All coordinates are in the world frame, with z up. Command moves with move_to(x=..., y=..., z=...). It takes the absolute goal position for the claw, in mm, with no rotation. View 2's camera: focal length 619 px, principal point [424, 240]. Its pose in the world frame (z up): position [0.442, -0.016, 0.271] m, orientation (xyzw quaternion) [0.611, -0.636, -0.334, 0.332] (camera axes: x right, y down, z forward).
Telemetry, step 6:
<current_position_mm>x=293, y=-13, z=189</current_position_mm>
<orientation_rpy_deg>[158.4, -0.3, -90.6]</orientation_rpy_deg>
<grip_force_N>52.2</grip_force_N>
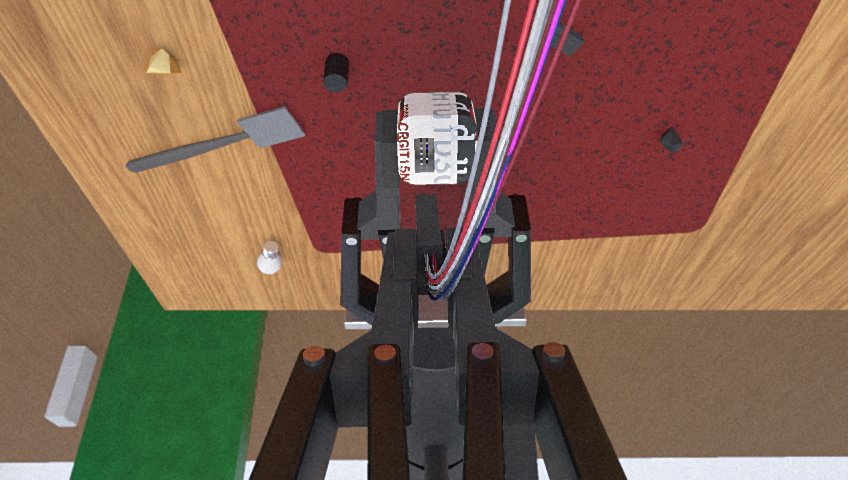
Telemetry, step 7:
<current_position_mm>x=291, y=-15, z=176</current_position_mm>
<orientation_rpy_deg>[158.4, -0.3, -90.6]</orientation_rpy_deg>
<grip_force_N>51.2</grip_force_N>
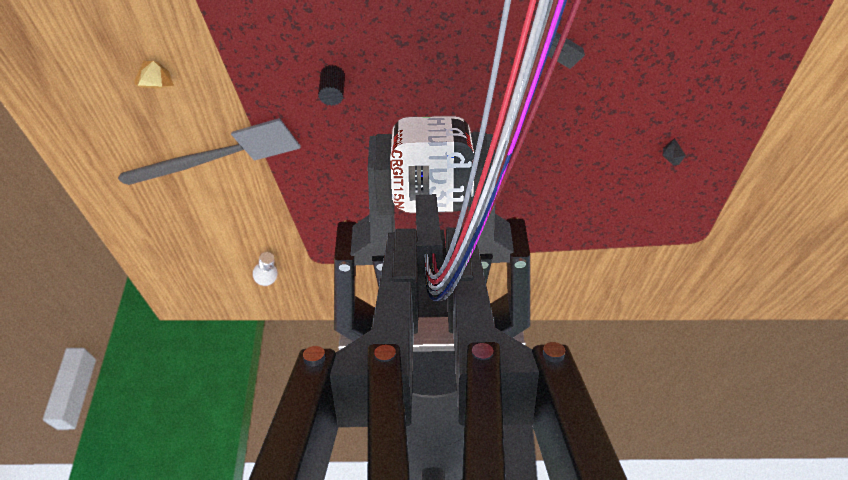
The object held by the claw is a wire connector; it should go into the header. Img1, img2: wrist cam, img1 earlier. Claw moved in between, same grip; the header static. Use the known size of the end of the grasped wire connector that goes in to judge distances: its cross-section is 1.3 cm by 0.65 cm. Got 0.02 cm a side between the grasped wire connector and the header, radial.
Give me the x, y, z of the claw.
x=291, y=-15, z=176
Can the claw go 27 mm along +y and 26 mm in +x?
move_to(x=317, y=12, z=176)
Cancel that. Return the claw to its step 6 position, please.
move_to(x=293, y=-13, z=189)
